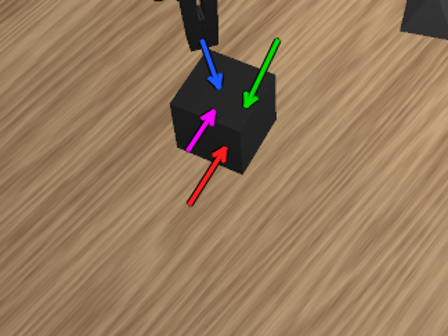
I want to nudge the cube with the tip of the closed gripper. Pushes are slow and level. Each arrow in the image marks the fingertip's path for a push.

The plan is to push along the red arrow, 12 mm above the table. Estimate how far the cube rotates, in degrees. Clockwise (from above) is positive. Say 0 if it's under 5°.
-22
